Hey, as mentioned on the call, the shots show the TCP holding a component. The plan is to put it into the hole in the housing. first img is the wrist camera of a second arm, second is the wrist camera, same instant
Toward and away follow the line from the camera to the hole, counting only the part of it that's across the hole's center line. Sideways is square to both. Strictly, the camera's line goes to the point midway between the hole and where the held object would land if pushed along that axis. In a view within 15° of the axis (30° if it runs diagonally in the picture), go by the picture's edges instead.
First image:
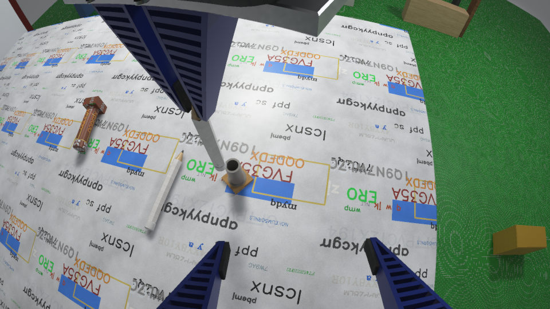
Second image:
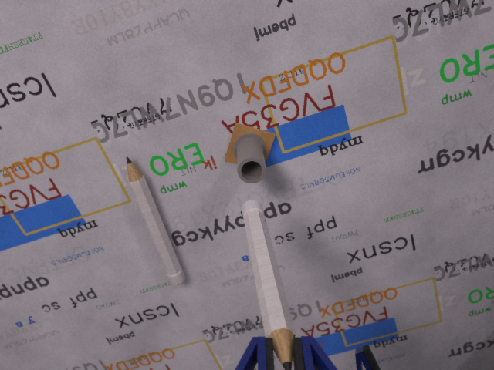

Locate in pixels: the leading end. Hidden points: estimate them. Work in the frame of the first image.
[220, 166]
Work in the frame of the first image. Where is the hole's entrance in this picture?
[232, 165]
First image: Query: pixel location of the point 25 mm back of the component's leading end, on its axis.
[215, 153]
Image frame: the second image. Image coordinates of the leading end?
[251, 207]
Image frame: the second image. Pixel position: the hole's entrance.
[251, 170]
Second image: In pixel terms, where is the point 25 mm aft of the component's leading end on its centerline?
[259, 239]
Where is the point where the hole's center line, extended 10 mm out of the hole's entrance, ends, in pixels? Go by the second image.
[252, 180]
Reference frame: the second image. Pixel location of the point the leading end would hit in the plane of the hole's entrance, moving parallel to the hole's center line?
[250, 190]
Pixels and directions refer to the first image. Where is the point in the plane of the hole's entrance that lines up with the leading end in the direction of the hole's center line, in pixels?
[224, 174]
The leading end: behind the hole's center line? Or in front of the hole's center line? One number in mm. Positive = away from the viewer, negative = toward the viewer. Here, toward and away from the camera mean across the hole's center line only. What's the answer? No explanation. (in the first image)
-6
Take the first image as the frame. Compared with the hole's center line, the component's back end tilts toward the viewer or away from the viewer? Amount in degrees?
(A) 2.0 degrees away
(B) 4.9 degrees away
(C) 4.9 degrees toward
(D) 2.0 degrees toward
C
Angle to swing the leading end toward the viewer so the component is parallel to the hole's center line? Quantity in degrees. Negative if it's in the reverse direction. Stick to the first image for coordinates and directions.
4.9
